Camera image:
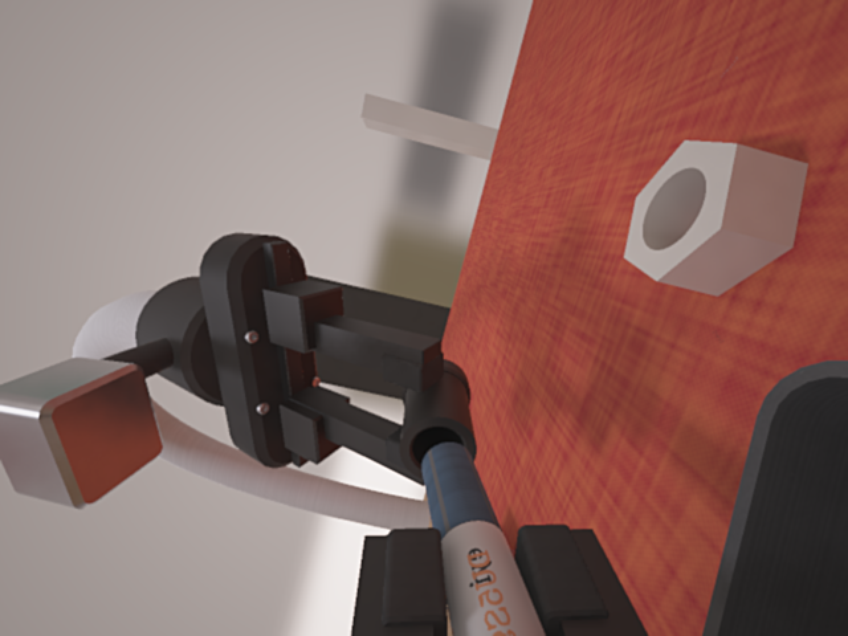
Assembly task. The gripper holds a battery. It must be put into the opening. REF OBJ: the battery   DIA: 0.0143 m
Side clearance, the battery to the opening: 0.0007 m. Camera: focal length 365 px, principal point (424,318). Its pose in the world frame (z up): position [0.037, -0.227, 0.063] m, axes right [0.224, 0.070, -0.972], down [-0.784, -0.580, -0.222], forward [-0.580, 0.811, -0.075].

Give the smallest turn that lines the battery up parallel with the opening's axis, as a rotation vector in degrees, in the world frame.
[-7, -2, -6]
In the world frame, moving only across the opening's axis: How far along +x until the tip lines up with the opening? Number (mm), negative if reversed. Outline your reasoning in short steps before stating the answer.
Move right ≈ -2.4 mm, along [0.28, 0.07, -0.96]
Move to the far side ≈ 0.9 mm, along [-0.91, -0.30, -0.29]
x: -2.4 × 0.28 + 0.9 × -0.91 = -1.5 mm
Answer: -1.5
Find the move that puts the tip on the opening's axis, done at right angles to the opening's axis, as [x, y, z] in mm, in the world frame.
[-1.5, -0.4, 2.0]
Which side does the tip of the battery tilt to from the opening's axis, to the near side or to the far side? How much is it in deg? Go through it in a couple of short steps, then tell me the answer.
Tip at (447,464)
30 mm back along its center line: (474,558)
If it were straight, that would be at (453,568)
The difference has a component of 6.8 px to the near side
At about 3.74 px/mm, that's 6.8 / 3.74 = 1.8 mm
Its tail end leans asin(1.8 / 30) = 3° that way, so its tip points to the far side
Answer: 3° to the far side
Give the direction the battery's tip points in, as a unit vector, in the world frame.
[-0.40, 0.91, 0.10]
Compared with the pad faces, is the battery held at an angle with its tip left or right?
left
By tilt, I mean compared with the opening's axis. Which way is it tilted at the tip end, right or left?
left
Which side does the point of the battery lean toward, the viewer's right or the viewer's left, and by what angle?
The viewer's left, 8°
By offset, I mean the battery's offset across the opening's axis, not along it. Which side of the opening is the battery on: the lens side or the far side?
the lens side
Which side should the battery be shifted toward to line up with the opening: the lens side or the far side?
the far side
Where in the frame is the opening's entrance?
(438,450)
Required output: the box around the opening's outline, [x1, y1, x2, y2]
[412, 428, 464, 472]
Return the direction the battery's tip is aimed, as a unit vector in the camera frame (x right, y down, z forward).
[-0.12, -0.24, 0.96]
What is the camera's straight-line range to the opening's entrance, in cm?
11.6 cm
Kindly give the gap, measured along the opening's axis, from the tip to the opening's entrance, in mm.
7.2
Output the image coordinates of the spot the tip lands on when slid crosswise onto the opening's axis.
(438,467)
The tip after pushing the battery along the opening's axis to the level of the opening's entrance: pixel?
(446,447)
